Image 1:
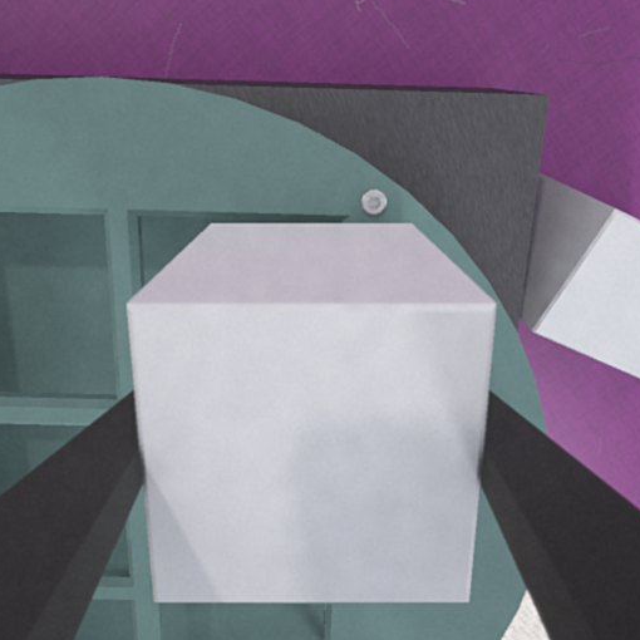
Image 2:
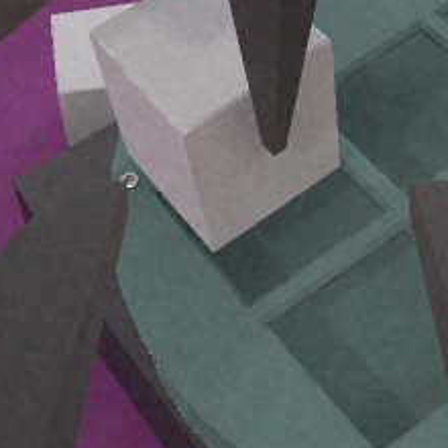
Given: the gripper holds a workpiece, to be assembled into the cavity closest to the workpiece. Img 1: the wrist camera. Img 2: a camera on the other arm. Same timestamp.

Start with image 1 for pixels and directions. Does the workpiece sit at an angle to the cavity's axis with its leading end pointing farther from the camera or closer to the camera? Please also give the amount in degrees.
0°
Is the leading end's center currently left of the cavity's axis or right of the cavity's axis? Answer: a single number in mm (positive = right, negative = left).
19.8
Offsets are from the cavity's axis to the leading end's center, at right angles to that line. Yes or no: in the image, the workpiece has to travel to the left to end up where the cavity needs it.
Yes
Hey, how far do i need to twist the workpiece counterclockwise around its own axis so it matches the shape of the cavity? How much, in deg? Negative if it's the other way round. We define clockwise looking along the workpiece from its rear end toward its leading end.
-2
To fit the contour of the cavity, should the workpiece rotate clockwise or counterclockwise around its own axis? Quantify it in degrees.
Clockwise, 2°
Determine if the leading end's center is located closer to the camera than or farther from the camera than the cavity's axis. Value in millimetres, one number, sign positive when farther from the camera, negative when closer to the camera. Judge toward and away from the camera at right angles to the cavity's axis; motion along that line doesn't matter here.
-4.5
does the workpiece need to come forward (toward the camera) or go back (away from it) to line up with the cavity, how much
back, 4.5 mm
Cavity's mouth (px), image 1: (239, 317)
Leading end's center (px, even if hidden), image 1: (311, 316)
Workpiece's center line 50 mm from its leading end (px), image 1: (311, 414)
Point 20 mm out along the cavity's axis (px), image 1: (228, 347)
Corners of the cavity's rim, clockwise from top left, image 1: (134, 216), (342, 222), (334, 408), (145, 403)
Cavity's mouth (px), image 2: (268, 199)
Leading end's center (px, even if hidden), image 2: (231, 161)
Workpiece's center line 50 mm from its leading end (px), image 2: (212, 67)
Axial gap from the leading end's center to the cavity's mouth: 1.1 mm
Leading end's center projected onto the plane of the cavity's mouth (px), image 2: (232, 163)
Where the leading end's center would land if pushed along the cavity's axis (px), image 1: (311, 315)
